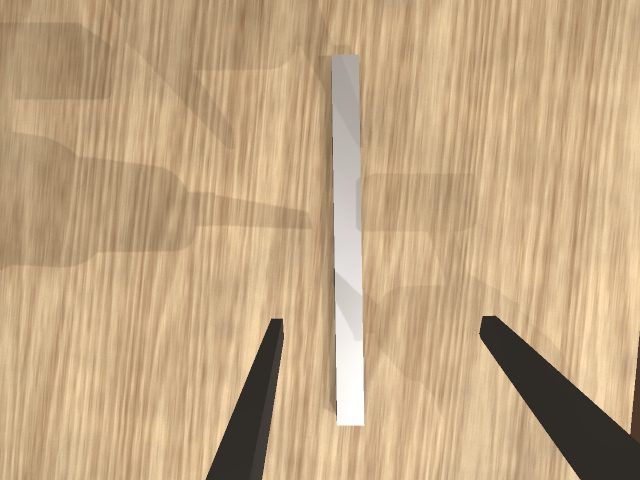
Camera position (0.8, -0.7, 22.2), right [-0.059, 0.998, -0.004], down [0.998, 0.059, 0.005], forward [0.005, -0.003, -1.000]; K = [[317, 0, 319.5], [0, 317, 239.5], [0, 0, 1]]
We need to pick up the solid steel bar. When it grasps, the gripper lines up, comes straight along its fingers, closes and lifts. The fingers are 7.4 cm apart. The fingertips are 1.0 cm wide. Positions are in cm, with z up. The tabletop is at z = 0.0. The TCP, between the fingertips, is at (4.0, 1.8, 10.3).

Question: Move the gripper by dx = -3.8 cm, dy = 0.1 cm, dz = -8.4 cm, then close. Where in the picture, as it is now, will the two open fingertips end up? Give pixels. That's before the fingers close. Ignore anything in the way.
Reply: (304, 231) and (420, 230)

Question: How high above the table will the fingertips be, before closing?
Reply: 1.9 cm

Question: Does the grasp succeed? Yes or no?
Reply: No
